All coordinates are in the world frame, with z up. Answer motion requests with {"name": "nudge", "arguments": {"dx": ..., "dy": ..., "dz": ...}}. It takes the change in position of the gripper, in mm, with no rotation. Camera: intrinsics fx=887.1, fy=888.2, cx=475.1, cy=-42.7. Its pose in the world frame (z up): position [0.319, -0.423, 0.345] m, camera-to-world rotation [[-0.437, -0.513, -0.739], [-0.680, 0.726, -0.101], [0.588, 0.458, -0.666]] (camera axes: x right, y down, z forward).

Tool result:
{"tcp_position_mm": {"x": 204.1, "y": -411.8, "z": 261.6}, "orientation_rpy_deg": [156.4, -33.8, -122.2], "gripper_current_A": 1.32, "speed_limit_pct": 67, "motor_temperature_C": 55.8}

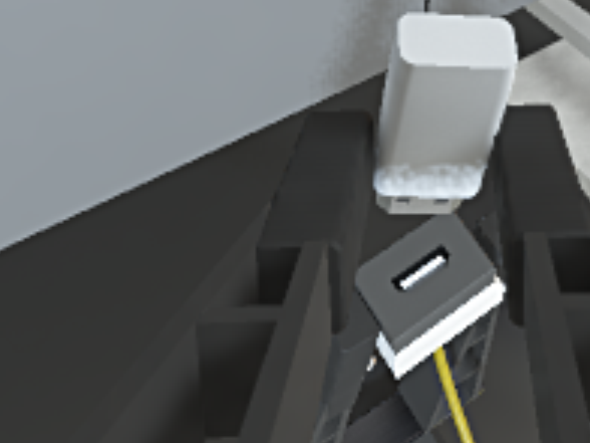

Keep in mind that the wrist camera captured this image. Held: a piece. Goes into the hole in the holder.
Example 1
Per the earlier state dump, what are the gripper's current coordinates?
{"x": 204.1, "y": -411.8, "z": 261.6}
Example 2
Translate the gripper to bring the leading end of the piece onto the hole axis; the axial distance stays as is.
{"name": "nudge", "arguments": {"dx": 0.5, "dy": -5.1, "dz": -9.8}}
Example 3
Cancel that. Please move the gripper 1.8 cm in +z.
{"name": "nudge", "arguments": {"dx": 0.0, "dy": 0.0, "dz": 18.0}}
